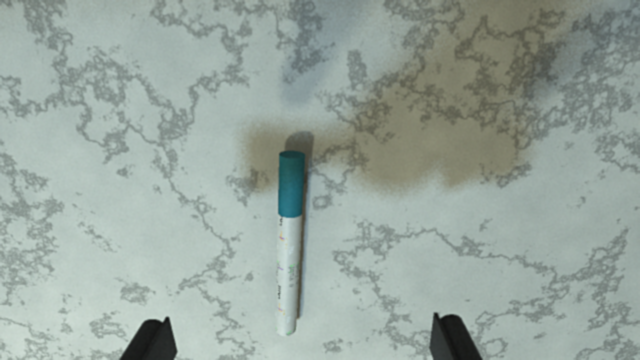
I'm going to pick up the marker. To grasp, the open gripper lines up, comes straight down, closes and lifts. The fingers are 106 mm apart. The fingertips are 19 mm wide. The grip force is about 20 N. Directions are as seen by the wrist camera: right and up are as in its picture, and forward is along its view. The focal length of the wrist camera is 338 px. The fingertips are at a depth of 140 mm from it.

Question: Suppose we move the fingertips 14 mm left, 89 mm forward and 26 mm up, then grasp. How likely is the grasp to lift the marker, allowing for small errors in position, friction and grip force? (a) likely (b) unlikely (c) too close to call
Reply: c
